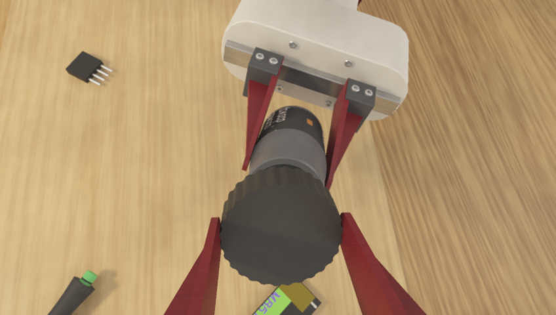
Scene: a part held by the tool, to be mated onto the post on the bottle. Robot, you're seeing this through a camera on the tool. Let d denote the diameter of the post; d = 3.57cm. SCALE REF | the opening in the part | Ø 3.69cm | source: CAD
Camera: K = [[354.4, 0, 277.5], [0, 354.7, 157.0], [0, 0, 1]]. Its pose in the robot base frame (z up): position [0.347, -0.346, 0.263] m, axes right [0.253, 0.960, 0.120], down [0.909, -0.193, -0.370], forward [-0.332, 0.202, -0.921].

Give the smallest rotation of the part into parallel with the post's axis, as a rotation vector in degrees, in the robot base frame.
[6, -2, -6]
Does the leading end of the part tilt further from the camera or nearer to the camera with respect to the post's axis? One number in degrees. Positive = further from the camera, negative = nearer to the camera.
0
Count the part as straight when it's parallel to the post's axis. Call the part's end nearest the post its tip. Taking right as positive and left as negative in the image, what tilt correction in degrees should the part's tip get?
9°
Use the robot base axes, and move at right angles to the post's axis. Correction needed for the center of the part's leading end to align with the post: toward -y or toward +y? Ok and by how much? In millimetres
0.0 mm
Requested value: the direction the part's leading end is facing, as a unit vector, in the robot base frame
[-0.69, 0.20, -0.70]
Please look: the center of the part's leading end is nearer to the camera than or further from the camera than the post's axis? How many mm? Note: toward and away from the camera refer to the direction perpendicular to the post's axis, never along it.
nearer, 3.2 mm
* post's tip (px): (284, 194)
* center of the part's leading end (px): (279, 217)
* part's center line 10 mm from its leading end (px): (281, 233)
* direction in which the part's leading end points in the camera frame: [-0.07, -0.41, 0.91]
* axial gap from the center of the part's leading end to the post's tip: 23.5 mm
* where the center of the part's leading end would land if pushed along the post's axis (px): (283, 187)
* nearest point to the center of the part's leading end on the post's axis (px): (280, 224)
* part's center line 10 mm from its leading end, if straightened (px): (276, 232)
